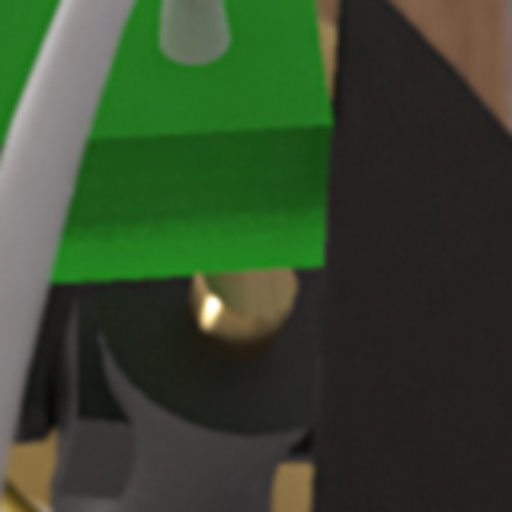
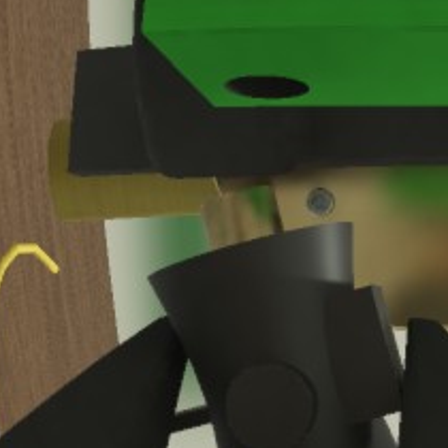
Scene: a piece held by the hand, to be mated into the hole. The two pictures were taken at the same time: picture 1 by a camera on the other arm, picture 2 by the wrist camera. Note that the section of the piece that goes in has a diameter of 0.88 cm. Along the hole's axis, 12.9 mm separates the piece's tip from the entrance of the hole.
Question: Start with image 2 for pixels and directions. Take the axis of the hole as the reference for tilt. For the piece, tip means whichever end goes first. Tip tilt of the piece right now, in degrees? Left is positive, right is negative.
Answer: +16.3°
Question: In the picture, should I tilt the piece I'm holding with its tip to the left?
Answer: No
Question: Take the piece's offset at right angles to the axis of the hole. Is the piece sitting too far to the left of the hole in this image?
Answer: Yes
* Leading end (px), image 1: (249,277)
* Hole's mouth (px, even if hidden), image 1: (206,186)
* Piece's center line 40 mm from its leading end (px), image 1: (161,506)
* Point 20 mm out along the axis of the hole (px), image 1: (218,324)
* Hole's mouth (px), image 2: (266,87)
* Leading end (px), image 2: (236,196)
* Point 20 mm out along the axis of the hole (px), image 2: (259,258)
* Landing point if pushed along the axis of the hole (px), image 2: (242,88)
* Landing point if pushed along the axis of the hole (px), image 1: (244,184)
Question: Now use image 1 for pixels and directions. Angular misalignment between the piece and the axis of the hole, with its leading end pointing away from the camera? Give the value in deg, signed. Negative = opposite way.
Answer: 4.1
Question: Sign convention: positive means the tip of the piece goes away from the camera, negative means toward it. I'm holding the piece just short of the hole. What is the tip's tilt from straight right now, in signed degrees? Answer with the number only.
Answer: 4.1
